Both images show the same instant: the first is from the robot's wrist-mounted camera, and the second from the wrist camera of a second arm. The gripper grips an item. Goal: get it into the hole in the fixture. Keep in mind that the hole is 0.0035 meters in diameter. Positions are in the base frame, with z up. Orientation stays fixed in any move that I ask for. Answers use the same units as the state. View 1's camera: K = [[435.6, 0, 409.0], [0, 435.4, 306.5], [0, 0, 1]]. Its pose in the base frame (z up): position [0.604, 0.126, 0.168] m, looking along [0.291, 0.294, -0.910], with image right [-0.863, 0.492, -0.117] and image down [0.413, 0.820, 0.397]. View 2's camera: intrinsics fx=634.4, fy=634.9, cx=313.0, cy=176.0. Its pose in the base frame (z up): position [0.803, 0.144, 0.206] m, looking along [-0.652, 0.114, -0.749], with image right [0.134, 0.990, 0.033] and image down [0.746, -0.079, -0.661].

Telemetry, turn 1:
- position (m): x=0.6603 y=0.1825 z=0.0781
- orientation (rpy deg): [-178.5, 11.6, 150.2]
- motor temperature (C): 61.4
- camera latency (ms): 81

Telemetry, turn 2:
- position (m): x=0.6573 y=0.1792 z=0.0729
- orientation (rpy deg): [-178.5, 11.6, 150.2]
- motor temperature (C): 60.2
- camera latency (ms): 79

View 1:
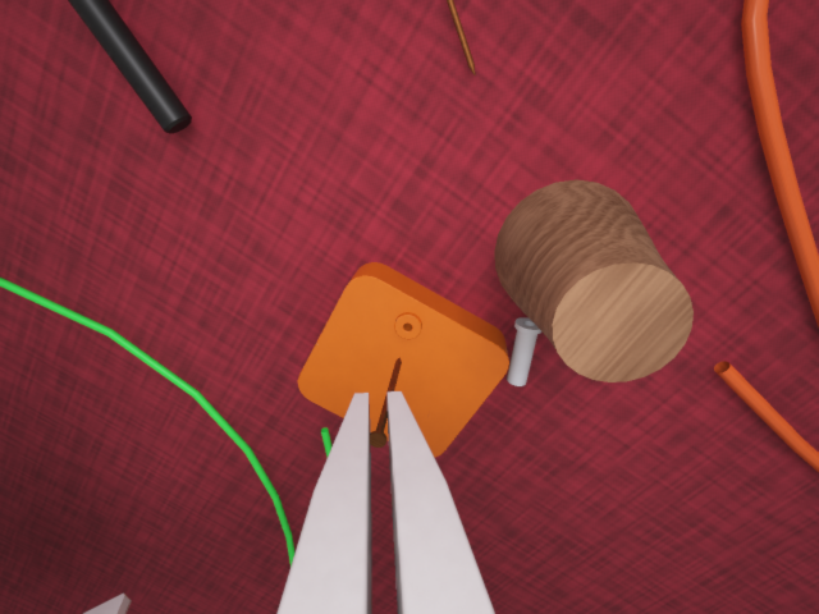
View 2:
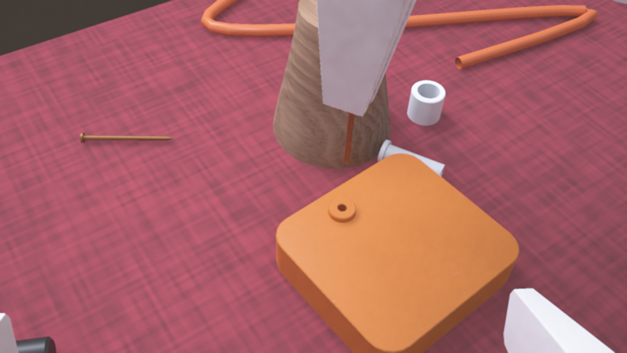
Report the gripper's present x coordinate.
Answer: 0.6573
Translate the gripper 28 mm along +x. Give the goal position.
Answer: x=0.6853 y=0.1792 z=0.0729
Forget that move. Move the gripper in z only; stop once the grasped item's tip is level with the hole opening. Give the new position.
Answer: x=0.6573 y=0.1792 z=0.0497
